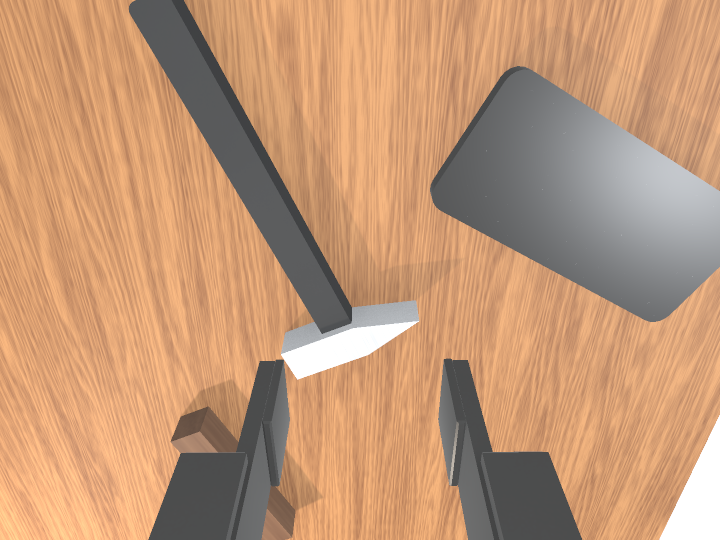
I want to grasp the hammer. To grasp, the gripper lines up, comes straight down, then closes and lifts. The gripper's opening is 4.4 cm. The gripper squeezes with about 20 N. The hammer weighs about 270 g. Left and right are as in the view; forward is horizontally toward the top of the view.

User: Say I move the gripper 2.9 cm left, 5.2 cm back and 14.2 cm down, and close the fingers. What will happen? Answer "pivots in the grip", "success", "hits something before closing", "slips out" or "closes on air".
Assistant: success
